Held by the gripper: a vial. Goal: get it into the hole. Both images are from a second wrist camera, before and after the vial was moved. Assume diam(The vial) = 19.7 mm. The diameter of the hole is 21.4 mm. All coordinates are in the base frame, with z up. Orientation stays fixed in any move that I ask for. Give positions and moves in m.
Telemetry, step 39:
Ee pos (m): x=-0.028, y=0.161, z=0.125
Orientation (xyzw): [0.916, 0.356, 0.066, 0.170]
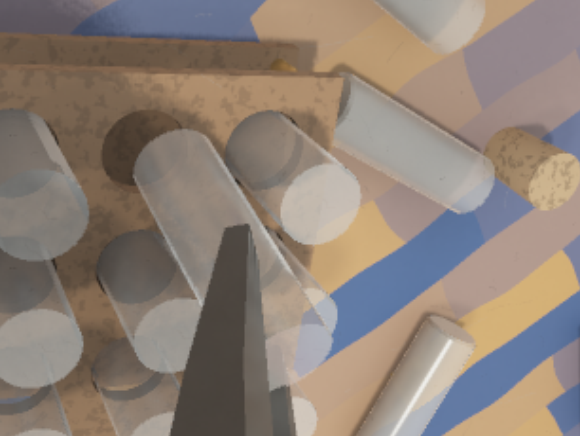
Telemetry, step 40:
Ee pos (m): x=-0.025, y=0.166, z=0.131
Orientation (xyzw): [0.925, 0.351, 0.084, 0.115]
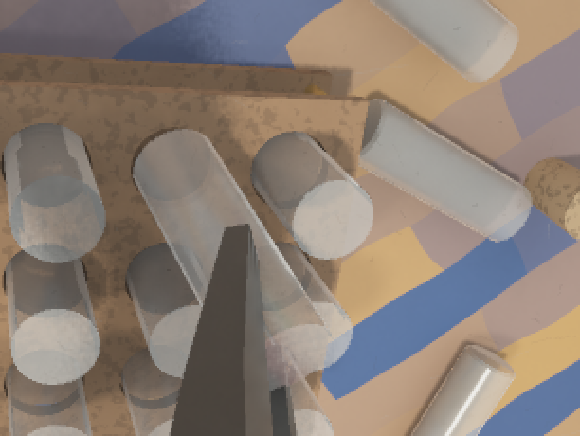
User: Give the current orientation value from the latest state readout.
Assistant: [0.925, 0.351, 0.084, 0.115]

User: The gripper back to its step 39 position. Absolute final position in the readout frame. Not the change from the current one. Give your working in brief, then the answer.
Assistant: Now at x=-0.025, y=0.166, z=0.131
Move by x=-0.003, y=-0.005, z=-0.006
x: -0.025 - 0.003 = -0.028
y: 0.166 - 0.005 = 0.161
z: 0.131 - 0.006 = 0.125
Answer: x=-0.028, y=0.161, z=0.125
